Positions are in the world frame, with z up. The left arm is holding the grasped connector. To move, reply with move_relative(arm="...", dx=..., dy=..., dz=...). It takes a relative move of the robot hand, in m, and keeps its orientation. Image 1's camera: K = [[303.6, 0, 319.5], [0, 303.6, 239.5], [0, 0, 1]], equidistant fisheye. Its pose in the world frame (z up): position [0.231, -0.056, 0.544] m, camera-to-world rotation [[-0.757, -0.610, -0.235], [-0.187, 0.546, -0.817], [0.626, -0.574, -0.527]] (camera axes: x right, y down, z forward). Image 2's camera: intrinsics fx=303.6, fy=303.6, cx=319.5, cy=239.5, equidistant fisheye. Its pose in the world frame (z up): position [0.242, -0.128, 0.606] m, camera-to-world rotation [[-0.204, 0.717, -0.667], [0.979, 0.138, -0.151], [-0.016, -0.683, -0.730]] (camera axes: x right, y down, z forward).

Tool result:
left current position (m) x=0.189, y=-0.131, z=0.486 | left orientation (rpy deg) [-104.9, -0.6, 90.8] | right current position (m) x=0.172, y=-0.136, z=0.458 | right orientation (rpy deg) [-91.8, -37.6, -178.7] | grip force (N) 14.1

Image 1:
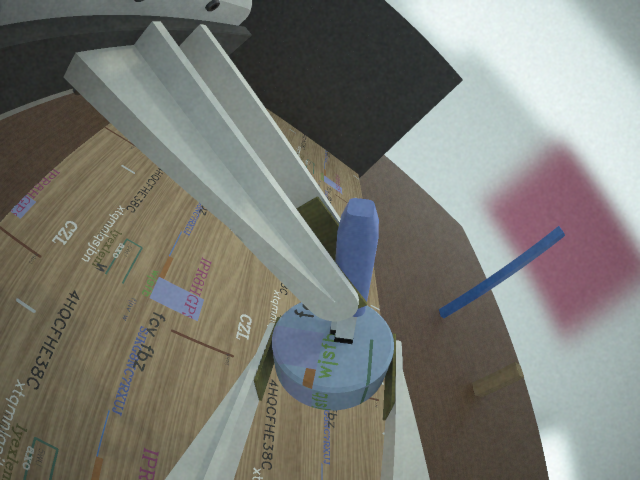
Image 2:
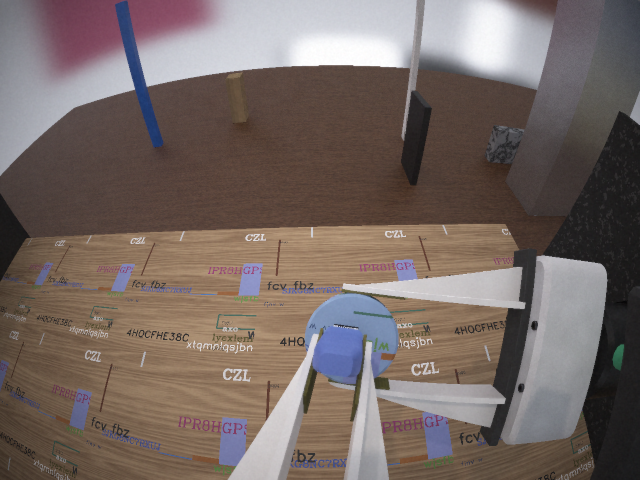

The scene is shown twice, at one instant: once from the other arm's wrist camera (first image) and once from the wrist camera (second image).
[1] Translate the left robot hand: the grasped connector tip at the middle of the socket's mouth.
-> move_relative(arm="left", dx=-0.001, dy=0.000, dz=-0.002)
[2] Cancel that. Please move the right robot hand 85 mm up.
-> move_relative(arm="right", dx=0.000, dy=0.000, dz=0.085)
